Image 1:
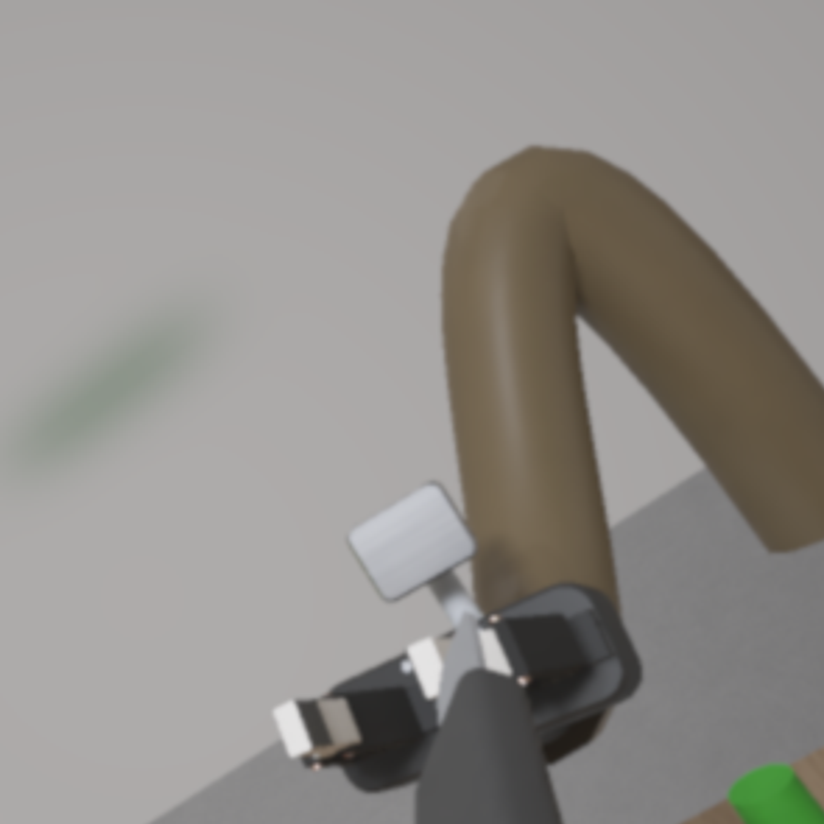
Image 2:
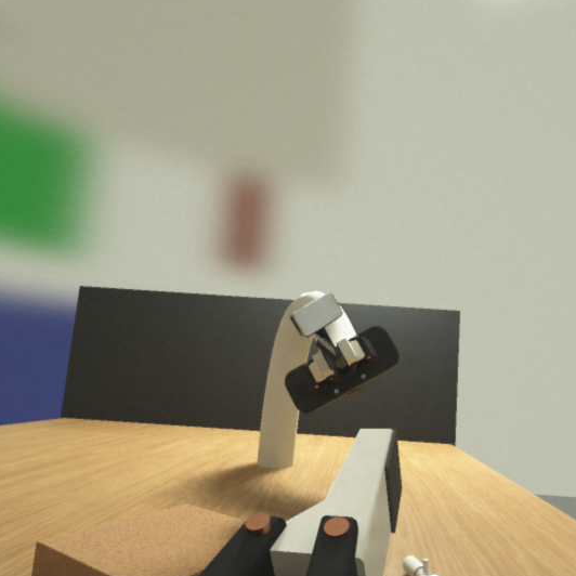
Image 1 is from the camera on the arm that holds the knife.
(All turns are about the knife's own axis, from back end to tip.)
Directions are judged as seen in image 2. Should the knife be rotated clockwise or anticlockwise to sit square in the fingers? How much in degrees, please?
clockwise, 20.8 degrees
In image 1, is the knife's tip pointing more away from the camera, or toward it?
away
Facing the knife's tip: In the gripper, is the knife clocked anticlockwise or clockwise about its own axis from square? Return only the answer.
anticlockwise
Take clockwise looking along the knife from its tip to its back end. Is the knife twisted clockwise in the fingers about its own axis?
no
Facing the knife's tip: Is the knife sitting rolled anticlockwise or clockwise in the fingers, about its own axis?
anticlockwise
